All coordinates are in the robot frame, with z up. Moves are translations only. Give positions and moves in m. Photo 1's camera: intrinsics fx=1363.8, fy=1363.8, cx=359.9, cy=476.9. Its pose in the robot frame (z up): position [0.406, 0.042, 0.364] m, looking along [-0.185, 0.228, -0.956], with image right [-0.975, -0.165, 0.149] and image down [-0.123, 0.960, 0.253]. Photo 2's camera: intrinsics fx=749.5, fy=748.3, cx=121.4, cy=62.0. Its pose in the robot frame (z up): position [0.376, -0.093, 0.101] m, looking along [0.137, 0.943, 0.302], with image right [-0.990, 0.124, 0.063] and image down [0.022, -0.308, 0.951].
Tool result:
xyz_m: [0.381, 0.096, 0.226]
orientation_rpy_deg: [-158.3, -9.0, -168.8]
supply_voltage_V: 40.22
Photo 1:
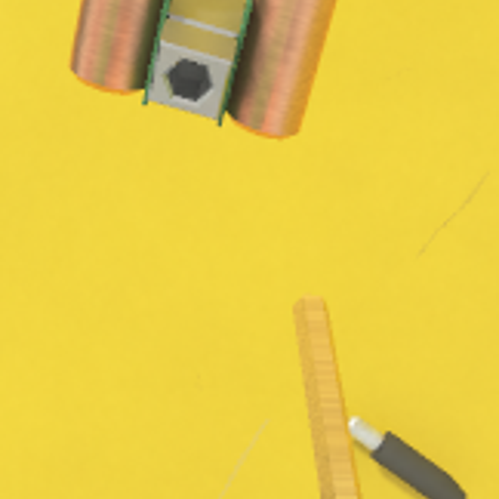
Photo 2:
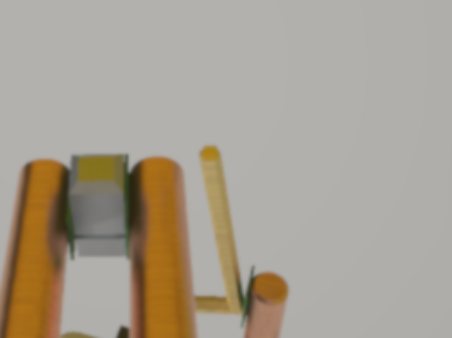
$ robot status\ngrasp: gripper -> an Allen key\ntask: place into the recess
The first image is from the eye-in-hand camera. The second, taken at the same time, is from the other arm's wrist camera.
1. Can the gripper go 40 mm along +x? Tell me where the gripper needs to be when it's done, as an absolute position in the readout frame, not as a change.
[0.421, 0.096, 0.226]
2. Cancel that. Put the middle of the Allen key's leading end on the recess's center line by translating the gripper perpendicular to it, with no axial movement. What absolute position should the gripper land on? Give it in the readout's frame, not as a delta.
[0.402, 0.072, 0.237]
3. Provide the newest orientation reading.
[-158.3, -9.0, -168.8]
